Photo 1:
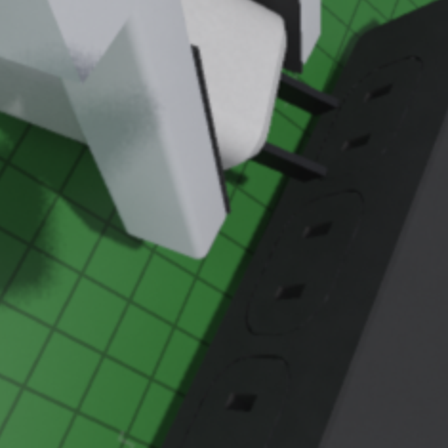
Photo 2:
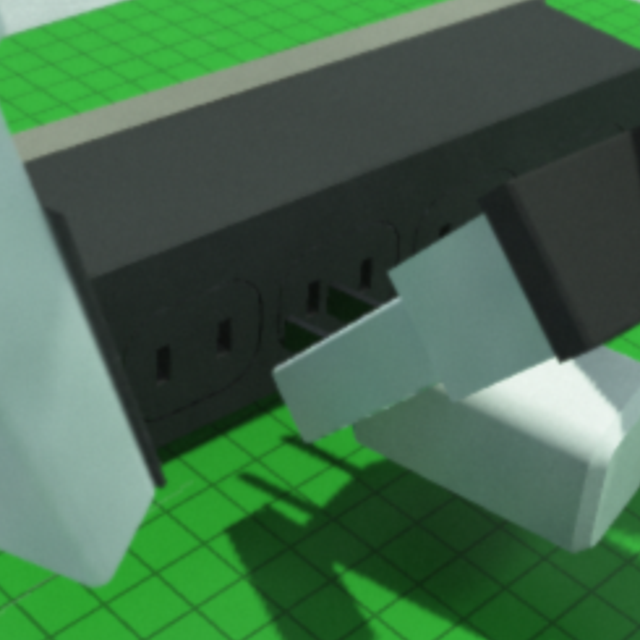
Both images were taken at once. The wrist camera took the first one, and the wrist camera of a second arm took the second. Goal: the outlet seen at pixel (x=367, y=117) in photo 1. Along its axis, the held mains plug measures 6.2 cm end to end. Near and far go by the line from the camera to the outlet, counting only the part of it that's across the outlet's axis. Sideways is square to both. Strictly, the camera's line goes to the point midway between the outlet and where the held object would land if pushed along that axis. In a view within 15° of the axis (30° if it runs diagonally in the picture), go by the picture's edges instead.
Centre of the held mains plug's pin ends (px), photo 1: (323, 142)
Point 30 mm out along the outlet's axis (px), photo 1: (256, 15)
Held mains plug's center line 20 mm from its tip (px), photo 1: (225, 97)
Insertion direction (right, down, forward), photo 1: [0.69, 0.59, 0.42]
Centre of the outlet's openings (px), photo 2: (194, 351)
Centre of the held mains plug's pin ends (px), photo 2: (307, 313)
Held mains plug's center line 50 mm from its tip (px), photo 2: (562, 435)
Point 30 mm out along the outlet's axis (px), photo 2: (302, 442)
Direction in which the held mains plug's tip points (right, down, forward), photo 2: [-0.84, -0.35, 0.40]
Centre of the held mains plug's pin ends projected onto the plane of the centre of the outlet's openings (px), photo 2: (269, 284)
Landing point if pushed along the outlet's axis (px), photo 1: (363, 177)
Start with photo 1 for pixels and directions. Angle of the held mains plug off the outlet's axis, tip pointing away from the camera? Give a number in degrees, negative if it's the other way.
7.9
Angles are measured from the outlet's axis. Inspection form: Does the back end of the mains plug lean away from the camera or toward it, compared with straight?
The back end leans 7.9° toward the camera.
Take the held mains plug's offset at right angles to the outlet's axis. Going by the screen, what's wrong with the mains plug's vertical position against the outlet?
It's low
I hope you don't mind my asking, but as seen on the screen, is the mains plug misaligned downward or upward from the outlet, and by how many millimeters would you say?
Downward, 8.8 mm
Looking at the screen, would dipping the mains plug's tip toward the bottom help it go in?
Yes
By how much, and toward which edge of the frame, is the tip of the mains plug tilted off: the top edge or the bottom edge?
13.9° toward the top edge
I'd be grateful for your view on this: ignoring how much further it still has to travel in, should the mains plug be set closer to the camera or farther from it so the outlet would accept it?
farther
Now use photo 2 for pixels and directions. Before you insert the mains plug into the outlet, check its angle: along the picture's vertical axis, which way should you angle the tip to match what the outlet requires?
Up
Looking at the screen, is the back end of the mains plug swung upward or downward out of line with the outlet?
upward
